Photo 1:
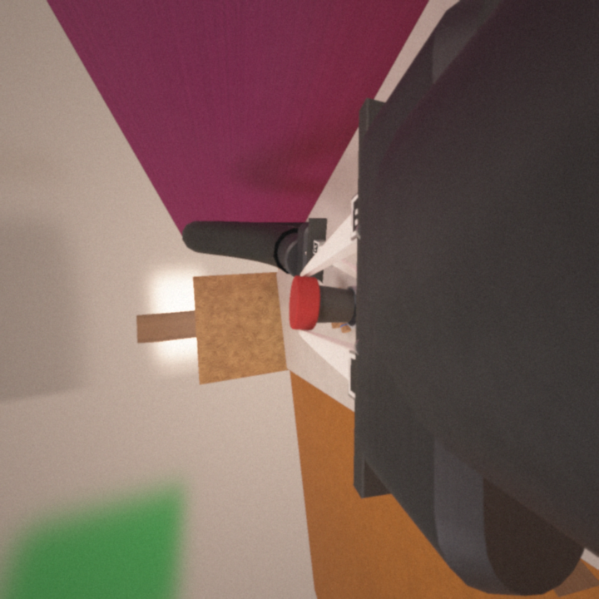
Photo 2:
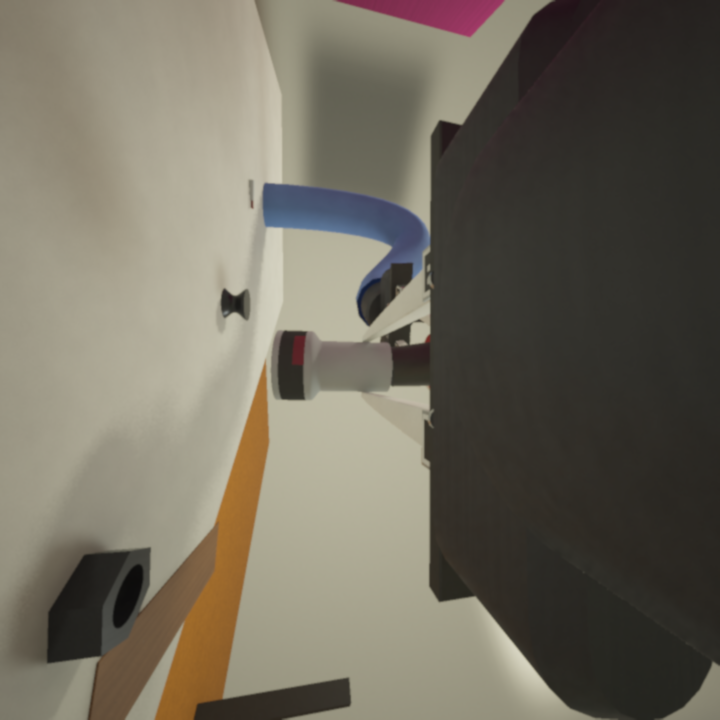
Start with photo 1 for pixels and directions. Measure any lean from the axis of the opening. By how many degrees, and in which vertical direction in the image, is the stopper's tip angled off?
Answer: 6° down
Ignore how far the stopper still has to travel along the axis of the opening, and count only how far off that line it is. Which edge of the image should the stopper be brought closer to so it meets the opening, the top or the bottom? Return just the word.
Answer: bottom
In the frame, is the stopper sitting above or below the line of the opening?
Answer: Above
